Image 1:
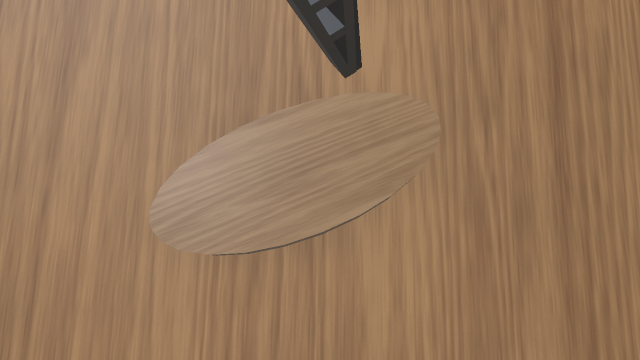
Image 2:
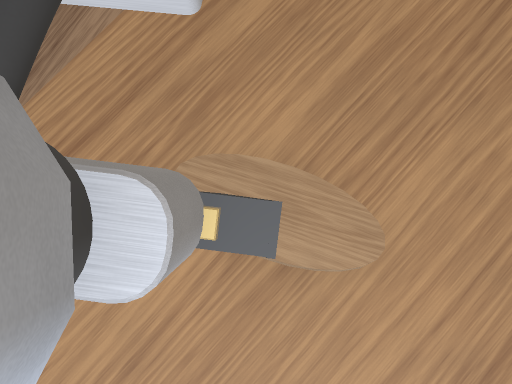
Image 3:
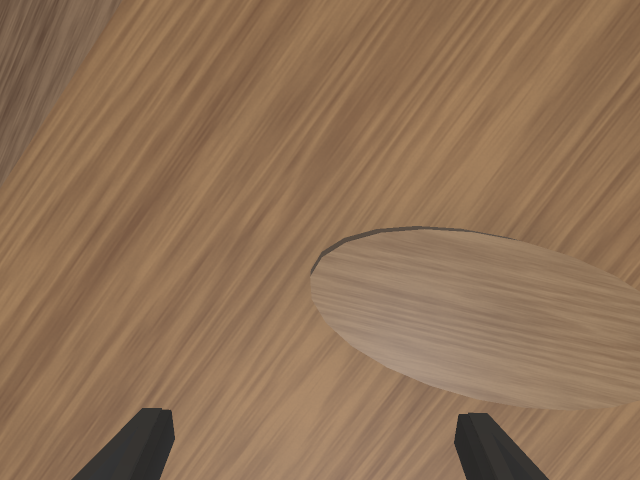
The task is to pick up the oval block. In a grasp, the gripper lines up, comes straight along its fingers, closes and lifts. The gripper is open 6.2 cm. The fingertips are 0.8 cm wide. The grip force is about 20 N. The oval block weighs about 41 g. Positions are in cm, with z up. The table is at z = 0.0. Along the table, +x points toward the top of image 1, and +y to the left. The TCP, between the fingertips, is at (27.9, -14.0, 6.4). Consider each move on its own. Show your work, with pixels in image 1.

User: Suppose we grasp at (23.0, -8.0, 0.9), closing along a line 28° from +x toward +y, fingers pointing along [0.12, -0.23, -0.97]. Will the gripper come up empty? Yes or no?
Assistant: Open fingertips: (230, 127) and (296, 256)
Their height above the table: 0.9 cm
Way in: clear.
The fingers overlap it by 0.5 cm from their tips.
Width at the pads: 5.2 cm
Once gripped, the pads press on it about 5° from head-on.
Weight: about 41 g
Center of mass: (299, 173)
The pads can hold that.
Answer: No

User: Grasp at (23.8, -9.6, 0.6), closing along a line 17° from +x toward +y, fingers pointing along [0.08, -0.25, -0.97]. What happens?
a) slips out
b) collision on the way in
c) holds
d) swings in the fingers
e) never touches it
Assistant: Open fingertips: (281, 107) and (323, 243)
Their height above the table: 0.6 cm
Way in: clear.
The fingers overlap it by 0.7 cm from their tips.
Width at the pads: 5.4 cm
Once gripped, the pads press on it head-on.
Weight: about 41 g
Center of mass: (299, 173)
The pads can hold that.
Answer: c

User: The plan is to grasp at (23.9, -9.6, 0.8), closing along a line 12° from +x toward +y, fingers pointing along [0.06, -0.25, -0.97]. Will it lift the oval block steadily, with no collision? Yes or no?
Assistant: Open fingertips: (286, 103) and (316, 242)
Their height above the table: 0.8 cm
Way in: clear.
The fingers overlap it by 0.5 cm from their tips.
Width at the pads: 5.5 cm
Once gripped, the pads press on it about 5° from head-on.
Weight: about 41 g
Center of mass: (299, 173)
The pads can hold that.
Answer: Yes

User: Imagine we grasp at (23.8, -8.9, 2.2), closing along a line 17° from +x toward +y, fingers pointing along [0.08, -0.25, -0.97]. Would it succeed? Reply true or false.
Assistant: Open fingertips: (259, 92) and (304, 240)
Their height above the table: 2.2 cm
Way in: clear.
Between the pads: nothing. They close 0.9 cm short of it.
Answer: false

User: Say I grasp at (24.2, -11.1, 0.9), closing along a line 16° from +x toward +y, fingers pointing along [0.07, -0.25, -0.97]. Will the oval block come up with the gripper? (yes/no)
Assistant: Open fingertips: (314, 97) and (356, 234)
Their height above the table: 0.9 cm
Way in: clear.
The fingers overlap it by 0.4 cm from their tips.
Width at the pads: 5.3 cm
Once gripped, the pads press on it head-on.
Weight: about 41 g
Center of mass: (299, 173)
The pads can hold that.
Answer: yes

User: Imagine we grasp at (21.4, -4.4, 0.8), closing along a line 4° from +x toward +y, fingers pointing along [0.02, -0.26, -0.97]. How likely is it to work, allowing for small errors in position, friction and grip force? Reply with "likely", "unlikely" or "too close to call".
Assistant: Open fingertips: (172, 155) and (172, 306)
Their height above the table: 0.8 cm
Way in: clear.
The fingers overlap it by 0.6 cm from their tips.
They meet a corner or a slope.
That's too steep for friction to hold.
Answer: unlikely
